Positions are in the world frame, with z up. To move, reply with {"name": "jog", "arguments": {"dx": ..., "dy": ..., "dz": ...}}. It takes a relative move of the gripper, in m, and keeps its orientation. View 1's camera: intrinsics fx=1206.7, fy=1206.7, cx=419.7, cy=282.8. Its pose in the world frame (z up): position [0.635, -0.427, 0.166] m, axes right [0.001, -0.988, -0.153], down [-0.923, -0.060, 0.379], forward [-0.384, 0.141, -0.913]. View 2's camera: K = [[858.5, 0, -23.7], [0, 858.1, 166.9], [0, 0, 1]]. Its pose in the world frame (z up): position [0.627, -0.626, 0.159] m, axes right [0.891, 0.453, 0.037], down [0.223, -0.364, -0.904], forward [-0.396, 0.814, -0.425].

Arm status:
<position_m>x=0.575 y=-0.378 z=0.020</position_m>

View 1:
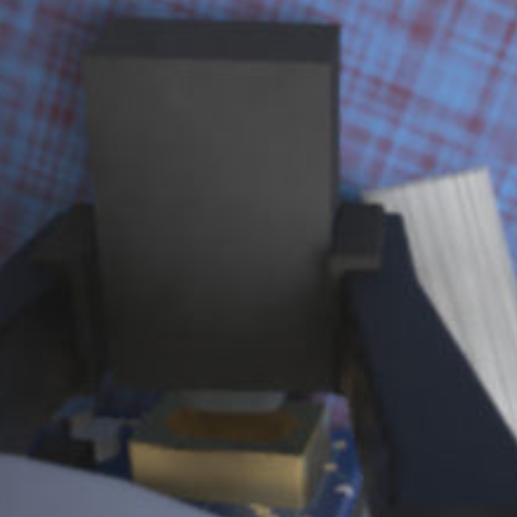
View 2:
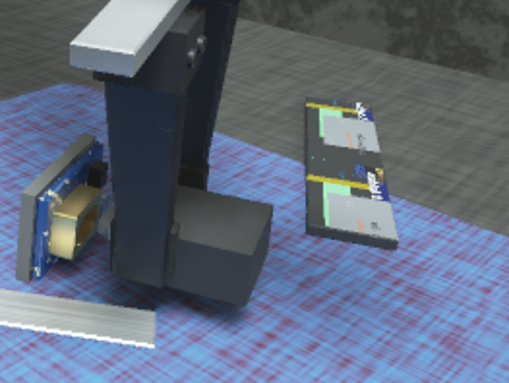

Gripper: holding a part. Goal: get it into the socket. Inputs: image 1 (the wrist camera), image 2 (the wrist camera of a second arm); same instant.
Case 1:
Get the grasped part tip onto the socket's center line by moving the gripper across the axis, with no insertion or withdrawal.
{"name": "jog", "arguments": {"dx": 0.000, "dy": 0.002, "dz": -0.005}}

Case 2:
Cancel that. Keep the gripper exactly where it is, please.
{"name": "jog", "arguments": {"dx": 0.000, "dy": 0.000, "dz": 0.000}}
